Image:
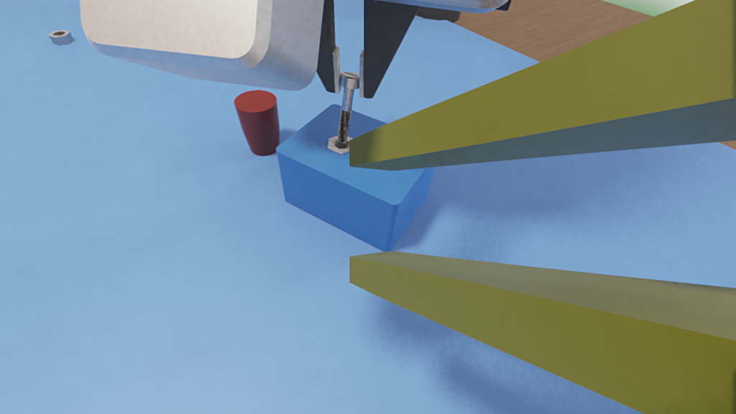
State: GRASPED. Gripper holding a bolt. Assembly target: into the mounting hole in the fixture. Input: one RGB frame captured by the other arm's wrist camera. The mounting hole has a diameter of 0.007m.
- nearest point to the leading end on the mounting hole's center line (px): [341, 142]
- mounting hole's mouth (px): [341, 143]

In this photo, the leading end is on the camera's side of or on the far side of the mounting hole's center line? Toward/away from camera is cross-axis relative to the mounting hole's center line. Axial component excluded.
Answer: far side
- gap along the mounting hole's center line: 0.8 mm
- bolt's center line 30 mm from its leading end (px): [348, 91]
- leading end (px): [342, 140]

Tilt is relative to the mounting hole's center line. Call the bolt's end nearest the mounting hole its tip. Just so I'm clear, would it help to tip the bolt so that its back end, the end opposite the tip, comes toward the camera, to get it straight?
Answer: Yes
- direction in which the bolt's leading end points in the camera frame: [-0.17, 0.80, 0.58]
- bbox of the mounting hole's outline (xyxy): [335, 140, 347, 147]
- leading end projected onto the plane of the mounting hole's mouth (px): [342, 141]

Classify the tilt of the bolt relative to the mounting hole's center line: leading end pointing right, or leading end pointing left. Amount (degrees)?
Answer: left, 7°

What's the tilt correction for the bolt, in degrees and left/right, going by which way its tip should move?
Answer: 7° right
